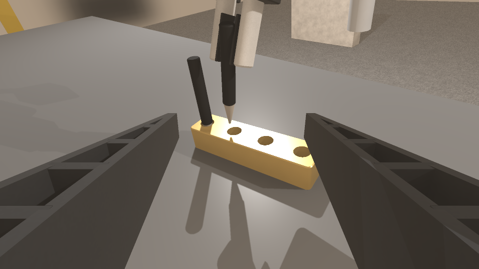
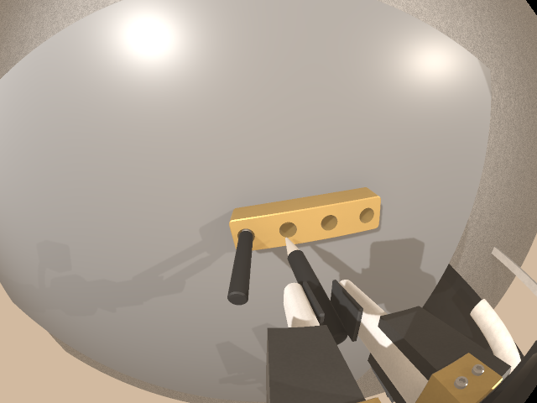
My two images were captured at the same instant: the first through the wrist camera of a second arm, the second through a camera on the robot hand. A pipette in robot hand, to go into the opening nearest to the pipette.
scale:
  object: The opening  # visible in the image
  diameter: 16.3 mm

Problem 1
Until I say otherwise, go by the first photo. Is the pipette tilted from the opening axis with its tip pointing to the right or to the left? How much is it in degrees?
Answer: left, 6°
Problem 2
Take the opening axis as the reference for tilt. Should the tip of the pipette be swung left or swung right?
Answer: It should be swung right.
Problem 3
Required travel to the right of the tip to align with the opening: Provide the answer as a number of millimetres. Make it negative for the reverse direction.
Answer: 3
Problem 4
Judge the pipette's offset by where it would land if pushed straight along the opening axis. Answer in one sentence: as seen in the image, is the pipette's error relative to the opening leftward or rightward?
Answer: Its error is leftward.
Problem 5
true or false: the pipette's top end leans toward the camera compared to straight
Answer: true
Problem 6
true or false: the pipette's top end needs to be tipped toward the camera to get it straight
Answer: false
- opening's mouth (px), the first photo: x=234, y=130
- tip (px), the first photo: x=229, y=123
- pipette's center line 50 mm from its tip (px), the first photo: x=228, y=81
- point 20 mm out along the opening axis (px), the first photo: x=231, y=115
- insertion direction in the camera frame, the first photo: [0.11, 0.82, 0.56]
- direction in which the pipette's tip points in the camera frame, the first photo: [-0.01, 0.75, 0.66]
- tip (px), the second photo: x=286, y=238
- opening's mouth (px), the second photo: x=288, y=229
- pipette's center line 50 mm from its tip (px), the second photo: x=305, y=276
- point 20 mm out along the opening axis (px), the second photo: x=290, y=241
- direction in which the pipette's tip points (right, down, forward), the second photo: [-0.15, -0.36, 0.92]
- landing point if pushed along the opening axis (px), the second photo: x=285, y=232
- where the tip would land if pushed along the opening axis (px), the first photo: x=231, y=131
